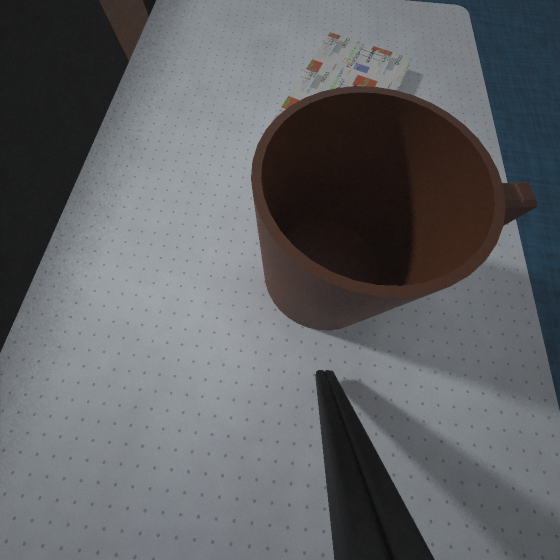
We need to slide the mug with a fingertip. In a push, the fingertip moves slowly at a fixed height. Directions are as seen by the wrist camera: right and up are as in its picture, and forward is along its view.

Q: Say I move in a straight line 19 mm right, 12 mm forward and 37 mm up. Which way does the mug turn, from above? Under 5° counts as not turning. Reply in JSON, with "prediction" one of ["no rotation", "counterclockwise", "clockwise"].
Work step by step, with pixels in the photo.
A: The push goes from (324, 373) to (349, 311).
In the photo, it goes mostly up.
The center of mass is at (346, 246). Projected to the push's height, it's at (334, 264).
The push's line passes right of the center of mass.
Pushing up, right of the center of mass, turns it counterclockwise.
Answer: {"prediction": "counterclockwise"}

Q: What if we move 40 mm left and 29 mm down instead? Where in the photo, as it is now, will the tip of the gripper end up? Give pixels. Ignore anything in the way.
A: (258, 421)

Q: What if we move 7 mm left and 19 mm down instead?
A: (313, 405)
